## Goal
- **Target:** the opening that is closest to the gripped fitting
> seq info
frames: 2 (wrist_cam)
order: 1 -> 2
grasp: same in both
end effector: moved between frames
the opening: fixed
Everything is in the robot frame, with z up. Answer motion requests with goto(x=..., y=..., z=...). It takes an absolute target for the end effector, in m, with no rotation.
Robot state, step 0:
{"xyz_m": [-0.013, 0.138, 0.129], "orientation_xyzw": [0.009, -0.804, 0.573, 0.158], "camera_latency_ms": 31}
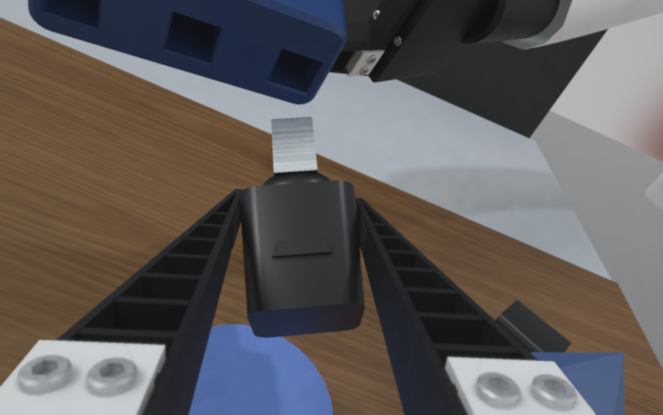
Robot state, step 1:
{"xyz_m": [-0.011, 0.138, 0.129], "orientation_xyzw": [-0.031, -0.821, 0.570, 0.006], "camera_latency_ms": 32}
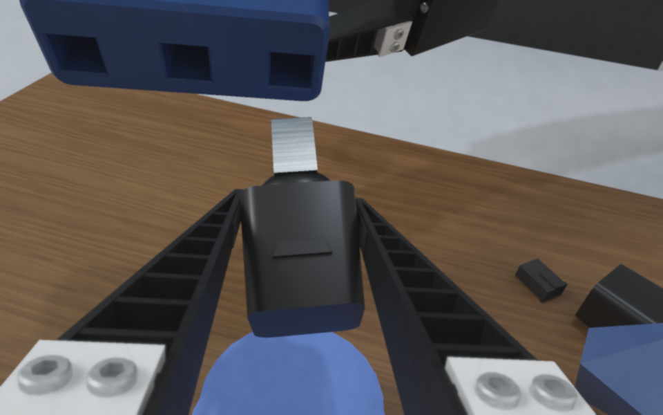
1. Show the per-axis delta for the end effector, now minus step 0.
[0.002, 0.000, 0.000]
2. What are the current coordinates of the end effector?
[-0.011, 0.138, 0.129]
